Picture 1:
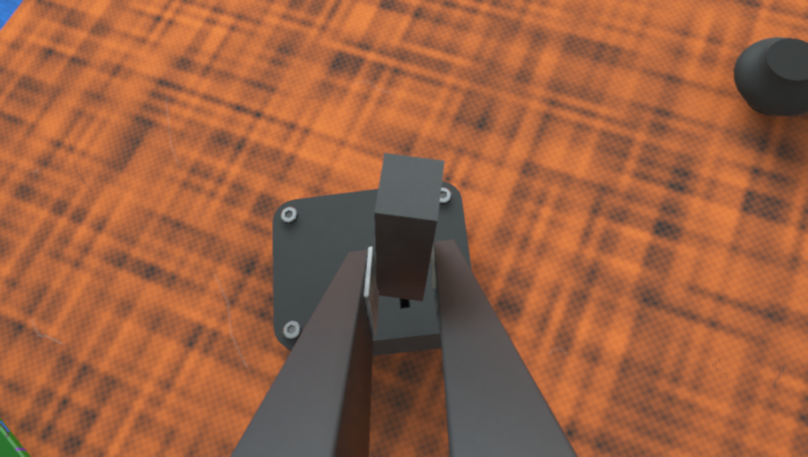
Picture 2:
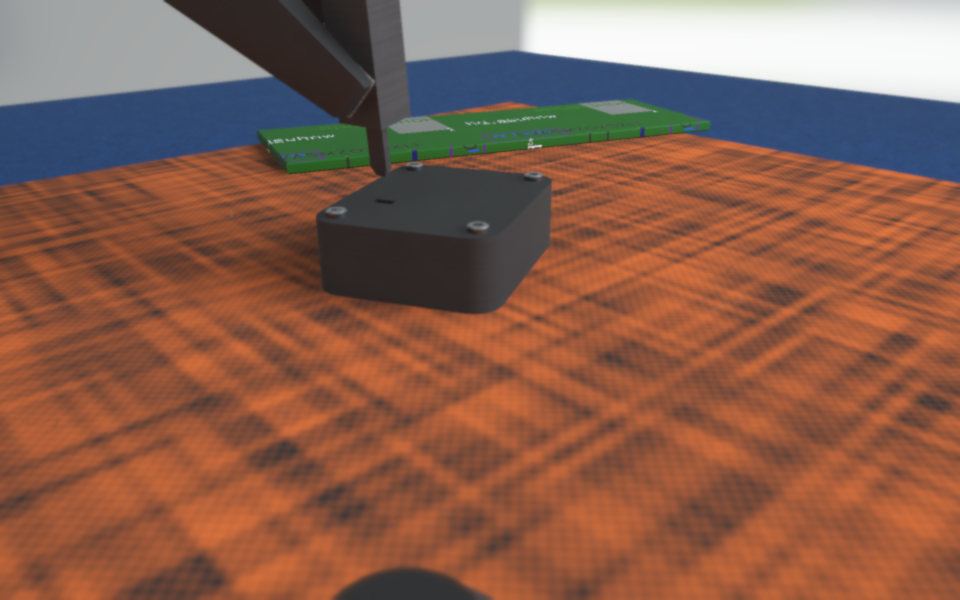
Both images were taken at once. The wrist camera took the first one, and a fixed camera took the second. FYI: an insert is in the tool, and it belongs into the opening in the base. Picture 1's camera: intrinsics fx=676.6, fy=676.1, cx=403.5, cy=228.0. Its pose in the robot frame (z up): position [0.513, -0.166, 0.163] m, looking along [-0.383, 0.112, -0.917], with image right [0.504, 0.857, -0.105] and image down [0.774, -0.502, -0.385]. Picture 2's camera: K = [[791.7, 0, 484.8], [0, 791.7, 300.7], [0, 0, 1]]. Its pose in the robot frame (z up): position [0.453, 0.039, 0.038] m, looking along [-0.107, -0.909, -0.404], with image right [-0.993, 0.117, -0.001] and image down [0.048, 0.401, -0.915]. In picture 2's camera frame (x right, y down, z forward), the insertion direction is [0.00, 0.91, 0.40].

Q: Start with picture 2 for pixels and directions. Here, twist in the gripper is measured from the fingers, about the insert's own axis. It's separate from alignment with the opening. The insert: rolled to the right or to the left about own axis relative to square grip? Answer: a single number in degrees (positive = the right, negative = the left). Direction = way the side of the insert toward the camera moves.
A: -13
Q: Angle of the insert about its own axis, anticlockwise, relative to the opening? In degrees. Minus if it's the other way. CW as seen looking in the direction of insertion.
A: -13
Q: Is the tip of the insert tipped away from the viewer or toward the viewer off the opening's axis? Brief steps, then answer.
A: If it were straight, the insert would be seen about 75° from end-on
It's seen about 69° from end-on
Its rear end leans 75 - 69 = 6° toward the viewer, so its tip points away from the viewer
So: away
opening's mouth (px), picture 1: (404, 299)
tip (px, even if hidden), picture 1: (401, 292)
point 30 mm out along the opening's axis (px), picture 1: (391, 263)
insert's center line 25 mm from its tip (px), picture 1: (404, 259)
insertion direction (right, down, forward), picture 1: [0.11, 0.38, 0.92]
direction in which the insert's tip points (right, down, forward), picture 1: [-0.03, 0.39, 0.92]
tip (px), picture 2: (382, 175)
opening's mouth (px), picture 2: (383, 201)
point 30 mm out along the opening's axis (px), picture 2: (376, 78)
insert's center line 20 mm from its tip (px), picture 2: (372, 95)
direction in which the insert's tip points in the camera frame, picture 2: [0.05, 0.86, 0.51]
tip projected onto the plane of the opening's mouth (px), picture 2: (383, 201)
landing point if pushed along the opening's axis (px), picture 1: (404, 299)
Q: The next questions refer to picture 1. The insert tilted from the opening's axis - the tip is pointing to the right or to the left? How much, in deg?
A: 7° left
